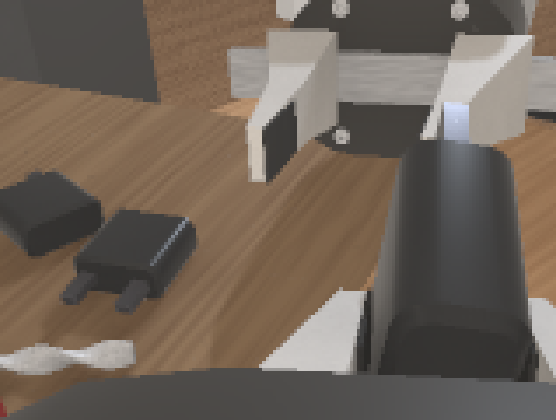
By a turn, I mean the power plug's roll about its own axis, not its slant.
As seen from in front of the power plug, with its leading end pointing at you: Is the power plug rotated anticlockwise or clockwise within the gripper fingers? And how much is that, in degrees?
8° anticlockwise
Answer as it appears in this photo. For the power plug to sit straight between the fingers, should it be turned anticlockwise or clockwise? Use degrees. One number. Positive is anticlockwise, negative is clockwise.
8
